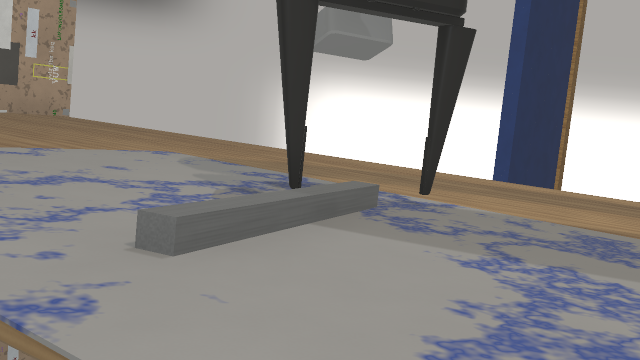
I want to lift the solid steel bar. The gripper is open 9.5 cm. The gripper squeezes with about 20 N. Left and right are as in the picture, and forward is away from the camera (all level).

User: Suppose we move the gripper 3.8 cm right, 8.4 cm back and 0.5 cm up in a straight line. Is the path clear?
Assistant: No
